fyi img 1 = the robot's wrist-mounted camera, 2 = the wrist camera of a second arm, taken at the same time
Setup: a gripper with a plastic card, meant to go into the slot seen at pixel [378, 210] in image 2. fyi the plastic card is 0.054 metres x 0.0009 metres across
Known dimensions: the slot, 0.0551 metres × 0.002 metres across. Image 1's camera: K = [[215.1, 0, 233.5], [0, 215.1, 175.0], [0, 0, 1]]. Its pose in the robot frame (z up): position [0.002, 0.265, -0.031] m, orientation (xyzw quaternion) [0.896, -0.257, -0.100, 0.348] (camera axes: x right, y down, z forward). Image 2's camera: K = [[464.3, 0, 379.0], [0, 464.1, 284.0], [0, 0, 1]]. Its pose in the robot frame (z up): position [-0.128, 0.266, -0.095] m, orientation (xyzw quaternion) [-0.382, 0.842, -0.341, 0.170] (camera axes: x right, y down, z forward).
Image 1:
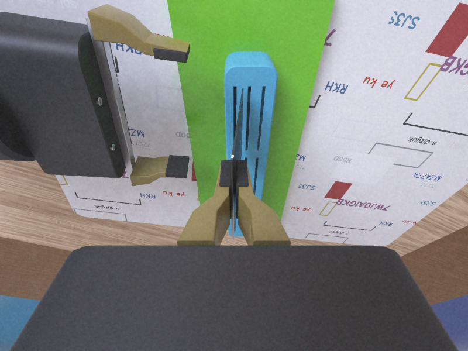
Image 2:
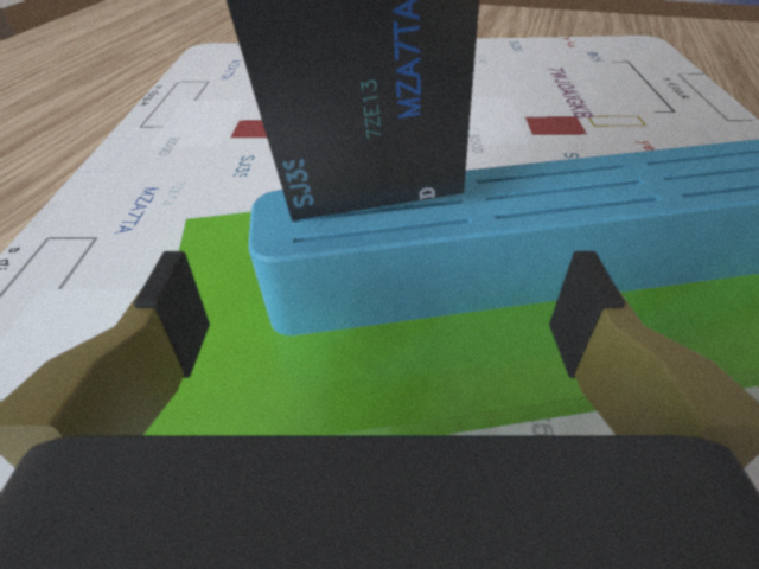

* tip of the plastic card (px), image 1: [241, 124]
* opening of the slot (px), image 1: [248, 122]
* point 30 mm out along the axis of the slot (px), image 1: [250, 143]
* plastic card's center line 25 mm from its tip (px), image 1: [240, 140]
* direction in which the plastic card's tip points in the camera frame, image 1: [0.08, -0.63, 0.78]
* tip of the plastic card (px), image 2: [378, 206]
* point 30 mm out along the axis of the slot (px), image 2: [375, 122]
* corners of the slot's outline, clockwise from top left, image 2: [294, 217], [459, 199], [460, 202], [294, 221]
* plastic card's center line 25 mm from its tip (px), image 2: [371, 135]
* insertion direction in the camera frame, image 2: [0.03, 0.70, 0.71]
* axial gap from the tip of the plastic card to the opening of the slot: 0.50 cm
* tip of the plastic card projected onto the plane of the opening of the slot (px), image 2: [378, 219]
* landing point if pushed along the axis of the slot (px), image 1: [241, 121]
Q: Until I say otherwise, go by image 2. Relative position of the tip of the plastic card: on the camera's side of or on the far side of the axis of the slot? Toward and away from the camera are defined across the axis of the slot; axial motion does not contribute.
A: camera's side
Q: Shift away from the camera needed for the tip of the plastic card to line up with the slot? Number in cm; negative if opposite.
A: +0.50
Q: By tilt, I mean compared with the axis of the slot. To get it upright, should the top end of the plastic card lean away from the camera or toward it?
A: away
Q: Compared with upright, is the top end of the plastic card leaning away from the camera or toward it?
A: toward
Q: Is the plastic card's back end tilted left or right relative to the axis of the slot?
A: left
